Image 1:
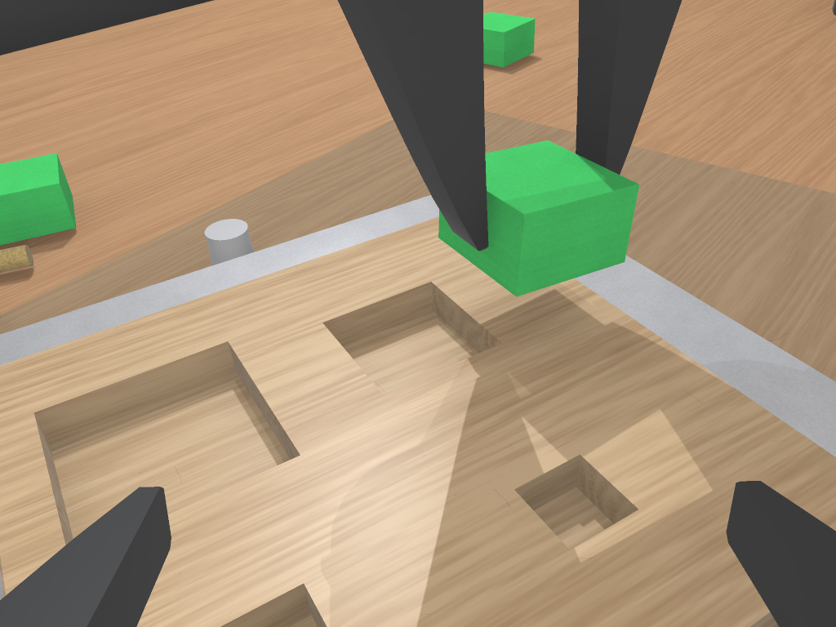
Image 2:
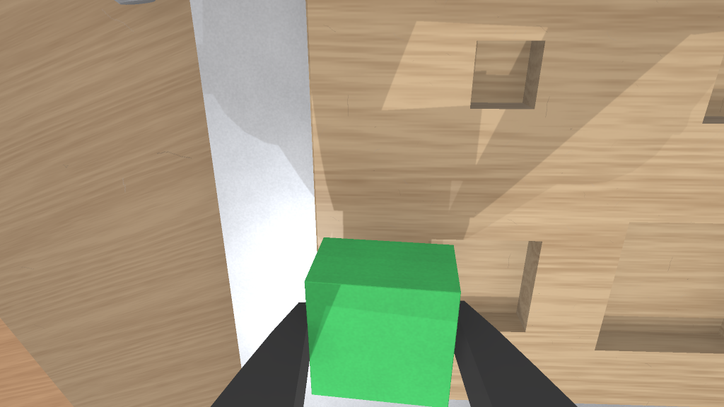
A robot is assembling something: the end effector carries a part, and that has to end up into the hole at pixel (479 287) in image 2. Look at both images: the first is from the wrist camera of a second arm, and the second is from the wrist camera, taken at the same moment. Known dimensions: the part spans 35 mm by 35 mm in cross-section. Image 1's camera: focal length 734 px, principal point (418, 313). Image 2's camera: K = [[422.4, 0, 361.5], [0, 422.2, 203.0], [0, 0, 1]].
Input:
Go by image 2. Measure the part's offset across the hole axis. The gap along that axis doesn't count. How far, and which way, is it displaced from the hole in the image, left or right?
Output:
28.4 mm left
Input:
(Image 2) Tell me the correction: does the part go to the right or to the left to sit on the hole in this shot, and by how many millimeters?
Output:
To the right, 28.4 millimeters
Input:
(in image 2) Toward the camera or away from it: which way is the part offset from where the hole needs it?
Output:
Toward
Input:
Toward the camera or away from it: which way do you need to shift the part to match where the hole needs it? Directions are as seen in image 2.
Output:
Away
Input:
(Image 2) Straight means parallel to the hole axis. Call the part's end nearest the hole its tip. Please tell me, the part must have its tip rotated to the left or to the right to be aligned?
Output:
To the left.
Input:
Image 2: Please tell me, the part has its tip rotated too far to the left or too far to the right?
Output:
Too far to the right.
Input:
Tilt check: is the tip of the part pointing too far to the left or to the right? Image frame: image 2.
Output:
right
